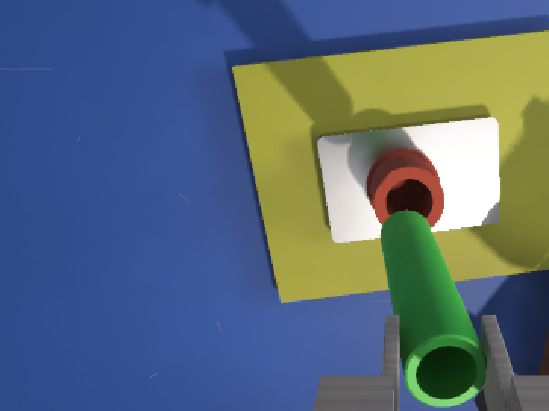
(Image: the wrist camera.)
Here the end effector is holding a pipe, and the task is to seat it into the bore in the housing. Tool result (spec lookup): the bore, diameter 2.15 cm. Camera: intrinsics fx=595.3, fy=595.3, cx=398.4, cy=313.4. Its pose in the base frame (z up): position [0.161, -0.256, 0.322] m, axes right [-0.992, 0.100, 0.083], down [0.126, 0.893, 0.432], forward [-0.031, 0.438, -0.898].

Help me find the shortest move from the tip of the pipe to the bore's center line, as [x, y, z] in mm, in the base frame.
[-5.7, -0.8, 0.0]

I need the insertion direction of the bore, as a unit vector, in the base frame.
[0.00, 0.00, -1.00]

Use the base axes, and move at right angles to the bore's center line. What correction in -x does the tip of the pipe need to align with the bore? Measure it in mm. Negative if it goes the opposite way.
+5.7

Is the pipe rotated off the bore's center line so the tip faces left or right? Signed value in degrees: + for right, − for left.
0

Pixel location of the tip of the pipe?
[405, 235]

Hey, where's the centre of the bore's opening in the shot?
[409, 202]

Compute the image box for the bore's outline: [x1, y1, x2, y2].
[385, 179, 432, 225]

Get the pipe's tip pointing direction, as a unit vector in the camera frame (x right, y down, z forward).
[-0.08, -0.43, 0.90]

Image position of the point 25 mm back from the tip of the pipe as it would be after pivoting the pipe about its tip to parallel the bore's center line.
[412, 257]

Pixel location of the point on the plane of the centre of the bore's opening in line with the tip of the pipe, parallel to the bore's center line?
[396, 206]

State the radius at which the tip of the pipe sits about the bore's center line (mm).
5.8
